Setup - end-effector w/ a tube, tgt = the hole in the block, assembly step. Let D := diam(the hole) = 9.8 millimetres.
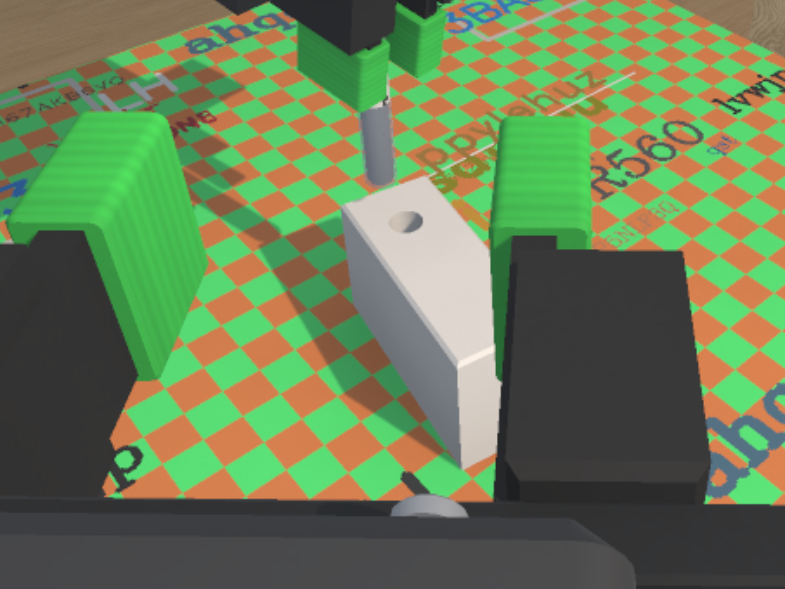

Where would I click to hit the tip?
[381, 179]
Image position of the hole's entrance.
[406, 221]
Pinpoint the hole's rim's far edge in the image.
[405, 211]
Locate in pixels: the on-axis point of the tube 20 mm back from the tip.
[375, 123]
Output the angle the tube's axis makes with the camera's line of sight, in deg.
52°
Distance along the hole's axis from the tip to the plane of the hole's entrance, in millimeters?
11 mm
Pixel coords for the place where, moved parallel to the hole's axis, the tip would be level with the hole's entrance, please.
[384, 209]
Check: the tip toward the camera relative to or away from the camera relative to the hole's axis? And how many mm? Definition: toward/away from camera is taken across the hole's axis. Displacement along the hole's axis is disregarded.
Away, 7 mm
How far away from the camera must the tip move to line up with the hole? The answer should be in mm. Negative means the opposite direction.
-7
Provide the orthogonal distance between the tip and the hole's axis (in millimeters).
9 mm
